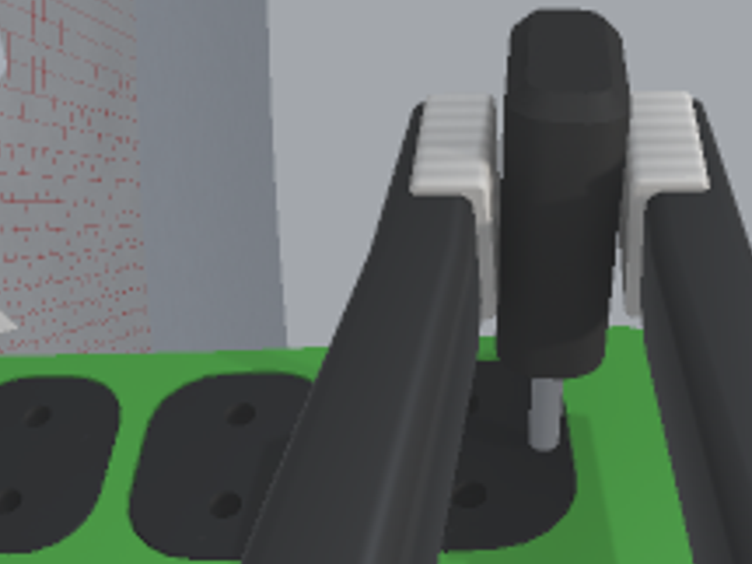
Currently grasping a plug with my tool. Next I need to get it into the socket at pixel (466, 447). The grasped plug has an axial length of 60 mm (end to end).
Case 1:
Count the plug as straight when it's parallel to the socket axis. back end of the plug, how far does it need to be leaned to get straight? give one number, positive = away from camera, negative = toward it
-2°
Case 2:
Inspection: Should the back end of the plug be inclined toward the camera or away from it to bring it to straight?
The back end should be inclined 2° toward the camera.
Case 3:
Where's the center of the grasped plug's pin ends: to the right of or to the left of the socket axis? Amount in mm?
12.5 mm right
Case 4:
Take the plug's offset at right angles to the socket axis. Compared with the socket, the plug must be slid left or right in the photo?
Left
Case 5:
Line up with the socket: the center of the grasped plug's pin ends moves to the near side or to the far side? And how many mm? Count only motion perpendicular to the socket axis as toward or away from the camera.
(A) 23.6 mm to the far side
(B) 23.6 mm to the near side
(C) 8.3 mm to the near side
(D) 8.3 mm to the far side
C
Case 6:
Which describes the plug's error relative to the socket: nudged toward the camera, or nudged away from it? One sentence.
It's nudged away from the camera.
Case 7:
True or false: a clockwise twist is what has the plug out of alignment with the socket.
True
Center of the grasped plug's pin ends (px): [543, 400]
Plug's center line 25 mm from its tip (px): [552, 273]
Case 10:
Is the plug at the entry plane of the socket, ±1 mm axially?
Yes
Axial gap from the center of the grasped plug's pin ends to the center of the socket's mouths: 0.6 mm
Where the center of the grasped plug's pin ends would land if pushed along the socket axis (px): [543, 403]
